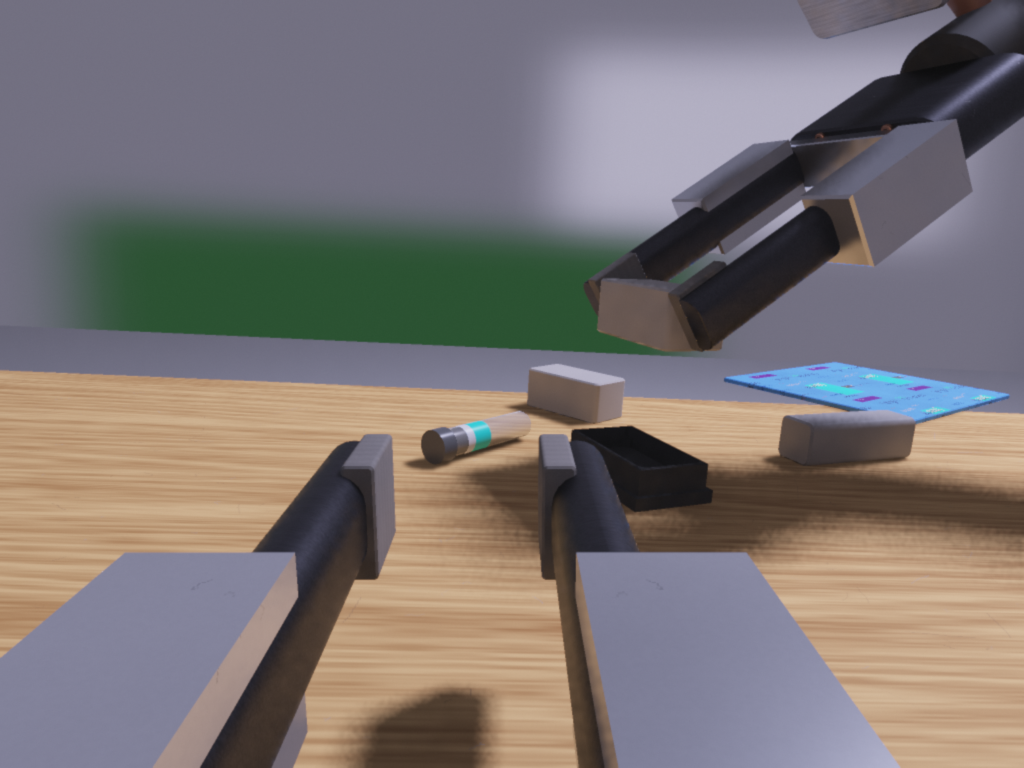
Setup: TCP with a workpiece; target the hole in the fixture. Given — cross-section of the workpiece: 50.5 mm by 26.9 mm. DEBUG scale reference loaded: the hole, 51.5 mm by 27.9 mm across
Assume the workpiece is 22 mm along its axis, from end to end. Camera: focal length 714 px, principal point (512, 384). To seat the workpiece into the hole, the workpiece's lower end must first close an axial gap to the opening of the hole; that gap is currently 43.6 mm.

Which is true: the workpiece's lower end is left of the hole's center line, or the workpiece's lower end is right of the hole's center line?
right
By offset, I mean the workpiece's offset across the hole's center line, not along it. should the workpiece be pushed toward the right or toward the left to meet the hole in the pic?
toward the left
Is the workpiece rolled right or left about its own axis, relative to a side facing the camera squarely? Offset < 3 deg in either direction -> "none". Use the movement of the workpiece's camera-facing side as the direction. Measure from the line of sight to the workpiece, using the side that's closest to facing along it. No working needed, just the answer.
right
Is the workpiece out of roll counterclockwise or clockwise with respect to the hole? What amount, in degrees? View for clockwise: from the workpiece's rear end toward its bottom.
0 deg
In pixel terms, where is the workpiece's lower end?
(655, 340)
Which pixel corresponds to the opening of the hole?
(635, 445)
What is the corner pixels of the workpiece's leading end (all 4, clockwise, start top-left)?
(597, 331), (648, 330), (721, 350), (665, 351)
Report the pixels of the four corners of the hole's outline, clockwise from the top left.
(575, 429), (630, 426), (703, 462), (641, 468)
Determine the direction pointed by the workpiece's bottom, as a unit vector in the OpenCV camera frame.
[-0.05, 0.98, 0.21]
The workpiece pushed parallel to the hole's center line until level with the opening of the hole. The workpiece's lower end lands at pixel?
(645, 446)
